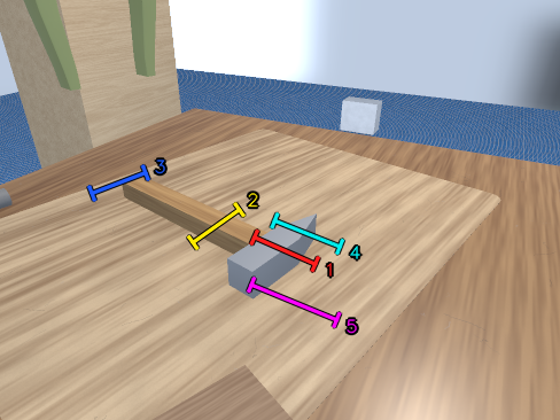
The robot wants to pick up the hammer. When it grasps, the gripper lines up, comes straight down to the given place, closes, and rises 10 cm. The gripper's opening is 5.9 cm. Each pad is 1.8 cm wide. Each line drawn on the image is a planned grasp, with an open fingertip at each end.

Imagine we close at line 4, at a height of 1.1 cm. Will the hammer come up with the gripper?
Yes
